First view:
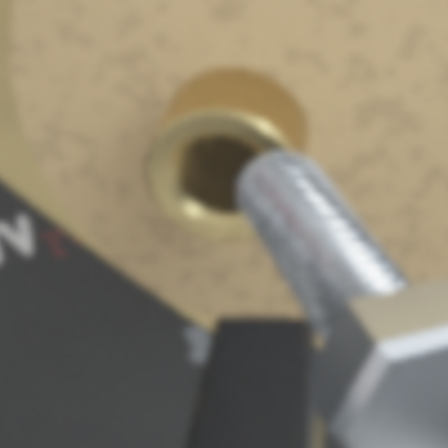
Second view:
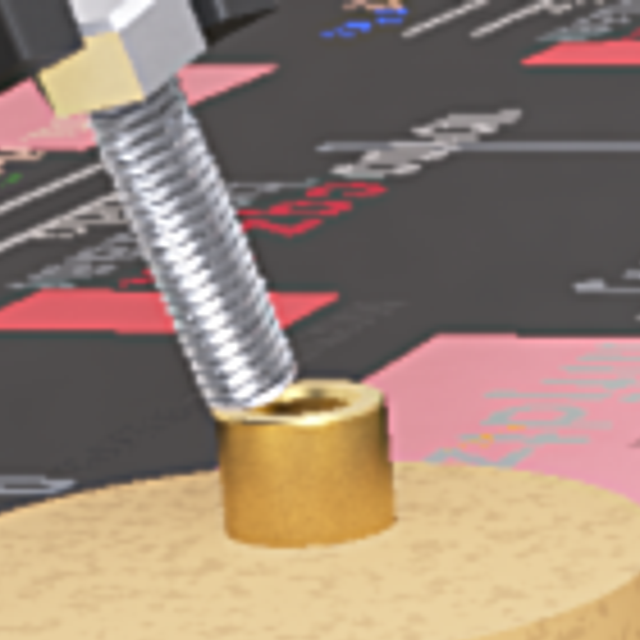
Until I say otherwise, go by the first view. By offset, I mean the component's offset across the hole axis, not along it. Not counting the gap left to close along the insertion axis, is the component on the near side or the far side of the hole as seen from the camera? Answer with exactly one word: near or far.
near
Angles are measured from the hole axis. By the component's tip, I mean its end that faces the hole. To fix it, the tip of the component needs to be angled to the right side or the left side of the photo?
It needs to be angled to the right side.
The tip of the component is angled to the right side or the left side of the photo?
It is angled to the left side.
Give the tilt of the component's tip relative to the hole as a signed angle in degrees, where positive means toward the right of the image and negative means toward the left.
-21°
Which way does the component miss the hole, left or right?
right
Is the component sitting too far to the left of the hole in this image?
No
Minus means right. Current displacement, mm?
-6.4 mm
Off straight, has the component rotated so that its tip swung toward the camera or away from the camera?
Away from the camera
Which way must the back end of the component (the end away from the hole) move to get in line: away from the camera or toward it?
Away from the camera
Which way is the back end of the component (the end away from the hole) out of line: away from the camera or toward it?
Toward it
